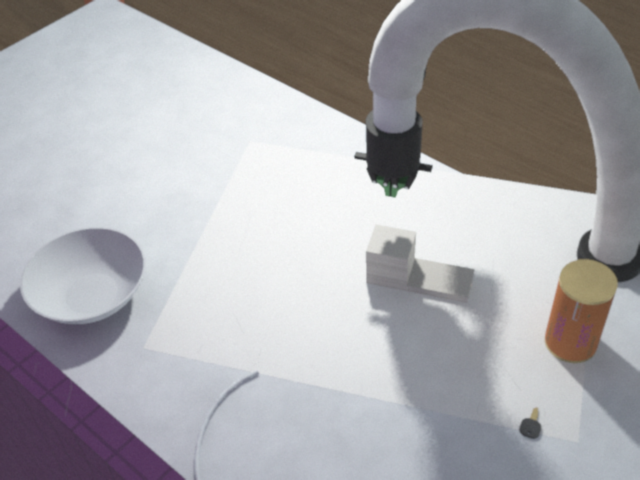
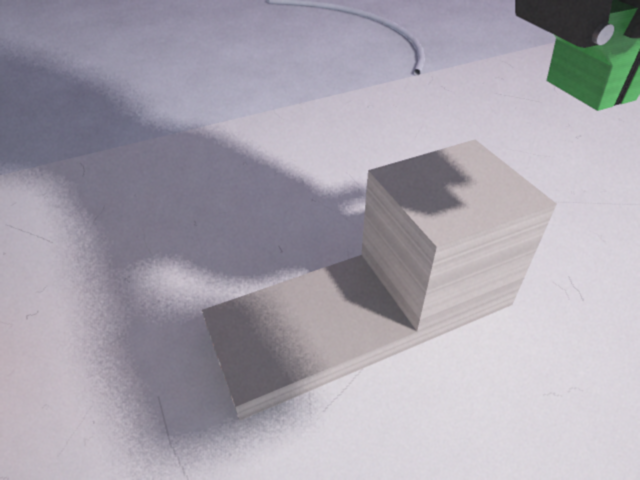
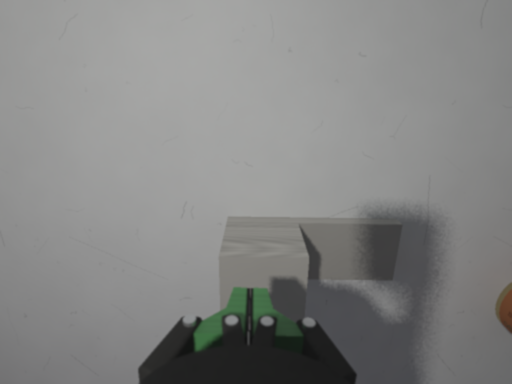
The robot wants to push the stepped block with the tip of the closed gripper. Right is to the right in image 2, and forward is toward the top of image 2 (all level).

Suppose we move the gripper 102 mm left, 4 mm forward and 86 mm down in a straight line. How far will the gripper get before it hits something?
All the way
